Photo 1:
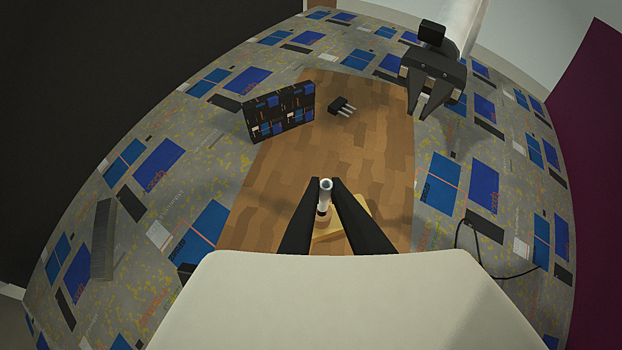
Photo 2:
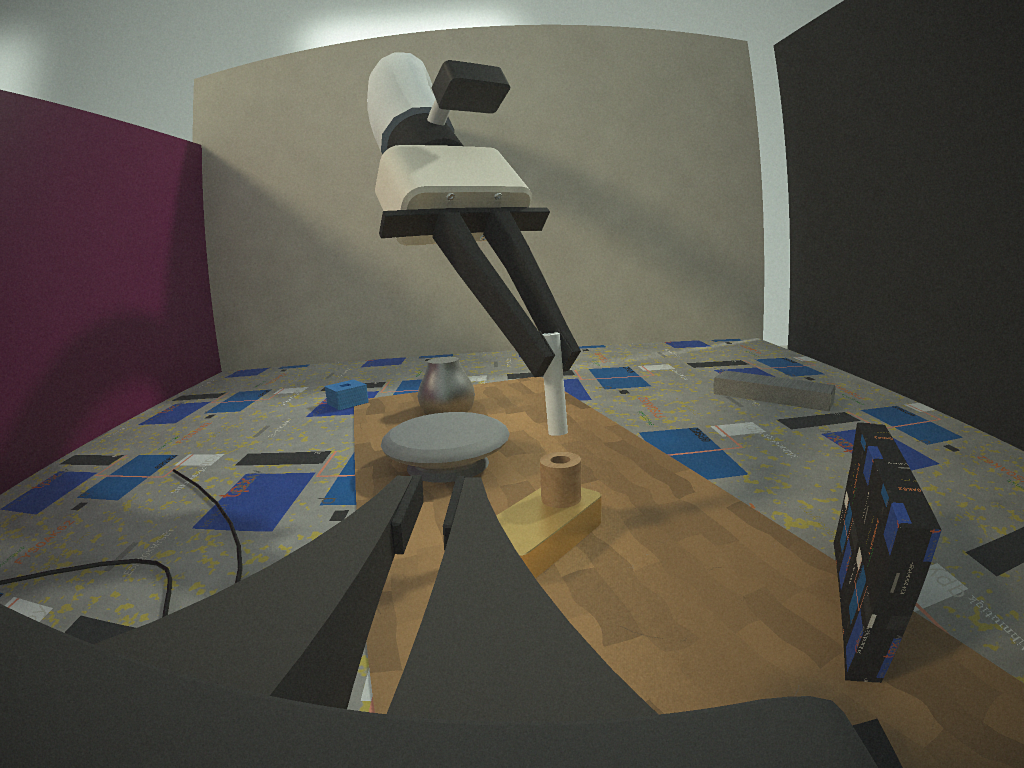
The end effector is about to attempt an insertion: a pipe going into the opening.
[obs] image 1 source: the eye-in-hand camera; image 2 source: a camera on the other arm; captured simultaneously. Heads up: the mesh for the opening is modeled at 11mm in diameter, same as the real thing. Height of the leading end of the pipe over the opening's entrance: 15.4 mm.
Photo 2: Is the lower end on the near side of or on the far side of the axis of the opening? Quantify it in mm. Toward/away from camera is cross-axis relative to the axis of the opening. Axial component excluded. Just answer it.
1 mm to the far side
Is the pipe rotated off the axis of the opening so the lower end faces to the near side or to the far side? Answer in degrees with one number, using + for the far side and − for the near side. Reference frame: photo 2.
-4.4
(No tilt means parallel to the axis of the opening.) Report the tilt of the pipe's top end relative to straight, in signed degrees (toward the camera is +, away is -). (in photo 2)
-4.4°
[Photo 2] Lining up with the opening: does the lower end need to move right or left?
Right
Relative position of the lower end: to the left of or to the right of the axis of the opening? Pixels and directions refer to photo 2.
Left
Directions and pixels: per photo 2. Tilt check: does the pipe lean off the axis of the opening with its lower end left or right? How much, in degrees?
2.9° right
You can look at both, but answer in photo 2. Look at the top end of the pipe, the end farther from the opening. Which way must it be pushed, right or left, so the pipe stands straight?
Right
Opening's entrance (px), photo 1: (321, 211)
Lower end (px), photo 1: (322, 207)
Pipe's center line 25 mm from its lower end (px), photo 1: (324, 197)
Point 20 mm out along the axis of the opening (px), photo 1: (322, 203)
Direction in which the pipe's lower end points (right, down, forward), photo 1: [0.00, 0.44, 0.90]
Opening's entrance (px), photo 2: (560, 459)
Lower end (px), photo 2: (558, 432)
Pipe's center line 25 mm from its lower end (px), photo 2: (554, 387)
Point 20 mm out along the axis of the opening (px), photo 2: (559, 425)
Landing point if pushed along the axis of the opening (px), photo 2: (558, 458)
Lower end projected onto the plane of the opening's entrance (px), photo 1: (321, 213)
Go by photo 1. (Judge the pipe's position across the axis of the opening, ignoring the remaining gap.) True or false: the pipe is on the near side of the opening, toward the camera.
True
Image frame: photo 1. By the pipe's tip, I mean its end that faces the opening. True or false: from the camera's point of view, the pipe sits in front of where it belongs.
True
